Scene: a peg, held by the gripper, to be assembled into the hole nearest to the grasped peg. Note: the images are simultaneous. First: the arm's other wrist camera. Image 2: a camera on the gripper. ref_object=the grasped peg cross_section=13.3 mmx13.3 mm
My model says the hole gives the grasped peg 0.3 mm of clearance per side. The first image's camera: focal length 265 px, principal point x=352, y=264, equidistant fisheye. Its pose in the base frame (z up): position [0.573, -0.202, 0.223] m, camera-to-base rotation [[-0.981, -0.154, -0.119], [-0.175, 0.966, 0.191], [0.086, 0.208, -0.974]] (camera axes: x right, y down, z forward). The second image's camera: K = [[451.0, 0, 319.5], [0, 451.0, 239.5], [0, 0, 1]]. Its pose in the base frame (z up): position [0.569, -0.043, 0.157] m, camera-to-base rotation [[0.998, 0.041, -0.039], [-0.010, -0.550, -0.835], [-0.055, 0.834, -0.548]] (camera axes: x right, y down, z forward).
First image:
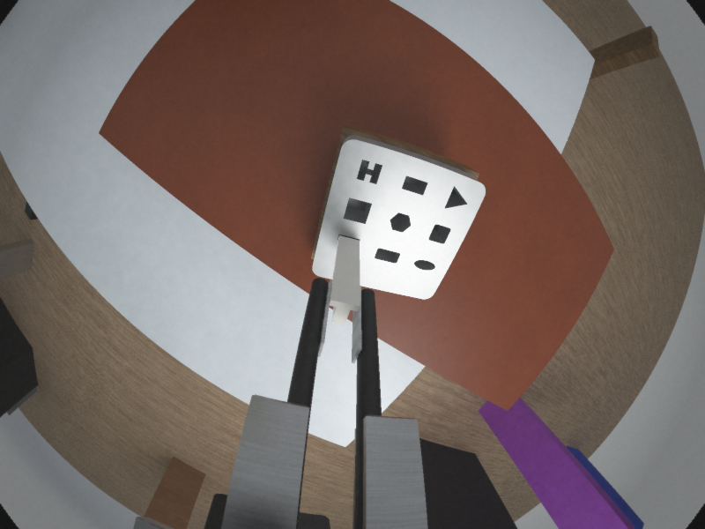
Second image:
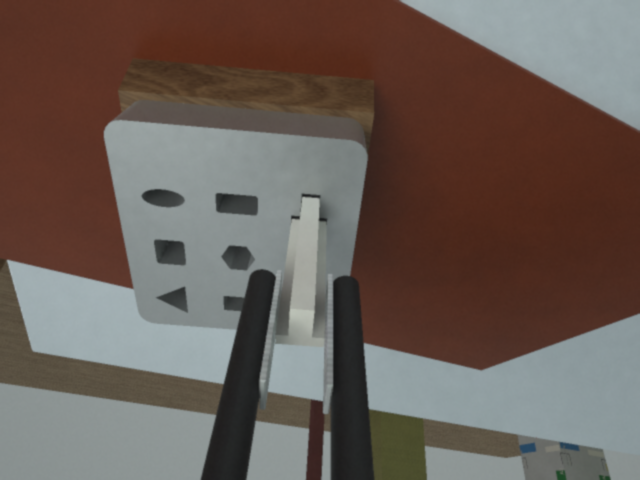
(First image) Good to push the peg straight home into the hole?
Yes. It's lined up and straight, so push it straight in.
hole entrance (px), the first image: x=346, y=245
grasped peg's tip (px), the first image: x=346, y=246
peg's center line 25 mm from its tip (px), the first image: x=345, y=269
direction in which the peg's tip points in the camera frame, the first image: [0.02, -0.56, 0.83]
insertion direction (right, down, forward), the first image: [0.02, -0.56, 0.83]
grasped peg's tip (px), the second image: x=309, y=213
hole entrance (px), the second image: x=309, y=210
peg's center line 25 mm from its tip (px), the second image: x=306, y=251
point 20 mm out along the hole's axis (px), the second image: x=307, y=239
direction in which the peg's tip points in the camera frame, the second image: [0.02, -0.56, 0.83]
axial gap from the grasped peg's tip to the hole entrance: 2 mm
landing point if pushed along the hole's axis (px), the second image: x=310, y=211
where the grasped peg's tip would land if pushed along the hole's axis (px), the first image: x=346, y=245
